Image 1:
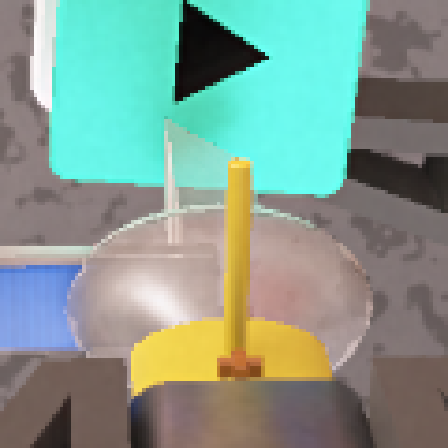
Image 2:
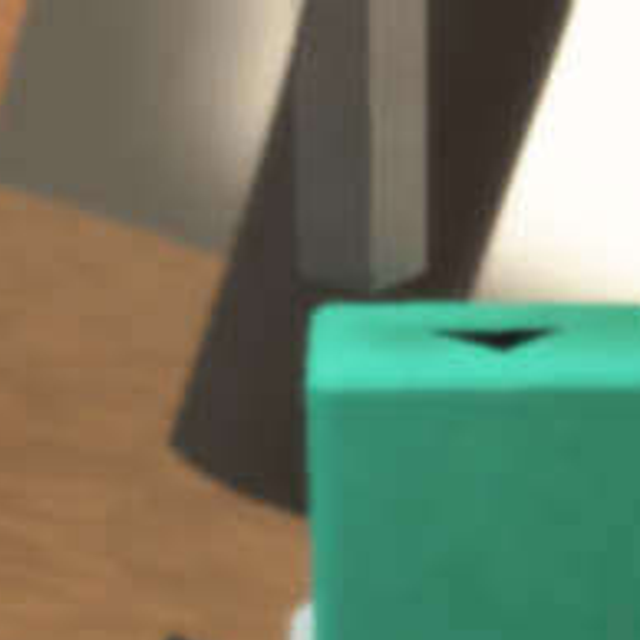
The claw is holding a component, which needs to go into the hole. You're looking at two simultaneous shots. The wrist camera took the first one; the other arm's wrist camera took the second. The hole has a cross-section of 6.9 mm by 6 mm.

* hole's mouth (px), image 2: (497, 336)
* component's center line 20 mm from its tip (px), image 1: (215, 288)
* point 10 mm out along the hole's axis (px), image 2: (501, 117)
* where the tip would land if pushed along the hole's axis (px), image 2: (365, 336)
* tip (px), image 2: (365, 281)

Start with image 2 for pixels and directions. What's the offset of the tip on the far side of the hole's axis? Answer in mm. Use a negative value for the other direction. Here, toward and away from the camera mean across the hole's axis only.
0.3
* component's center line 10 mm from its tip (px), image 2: (362, 57)
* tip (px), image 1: (192, 163)

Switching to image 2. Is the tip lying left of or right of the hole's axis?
left

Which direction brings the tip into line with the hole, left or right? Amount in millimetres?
6.4 mm right
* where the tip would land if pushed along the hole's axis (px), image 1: (190, 149)
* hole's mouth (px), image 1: (208, 53)
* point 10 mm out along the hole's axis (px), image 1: (217, 104)

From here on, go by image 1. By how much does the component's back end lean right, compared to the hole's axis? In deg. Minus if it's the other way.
1
